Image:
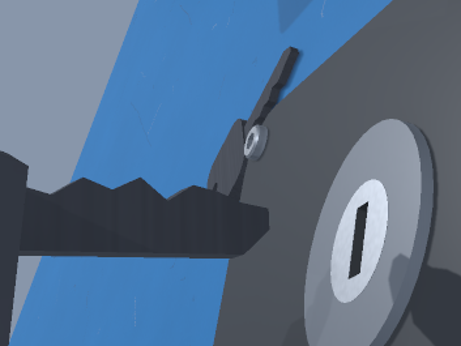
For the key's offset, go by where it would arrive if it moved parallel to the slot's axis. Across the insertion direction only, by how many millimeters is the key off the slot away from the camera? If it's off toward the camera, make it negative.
-0.8 mm

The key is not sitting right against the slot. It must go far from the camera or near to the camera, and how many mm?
Far from the camera, by 0.8 mm.

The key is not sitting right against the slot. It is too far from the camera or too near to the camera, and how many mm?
Too near to the camera, by 0.8 mm.

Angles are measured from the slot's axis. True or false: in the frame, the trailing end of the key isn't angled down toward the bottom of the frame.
False

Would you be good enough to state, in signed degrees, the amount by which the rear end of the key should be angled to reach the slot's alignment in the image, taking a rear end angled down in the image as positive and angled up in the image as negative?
-8°

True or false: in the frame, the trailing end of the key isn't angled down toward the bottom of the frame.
False

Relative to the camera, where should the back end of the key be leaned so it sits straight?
Away from the camera

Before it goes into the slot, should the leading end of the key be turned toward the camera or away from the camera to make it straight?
toward

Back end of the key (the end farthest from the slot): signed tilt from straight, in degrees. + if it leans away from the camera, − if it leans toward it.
-19°
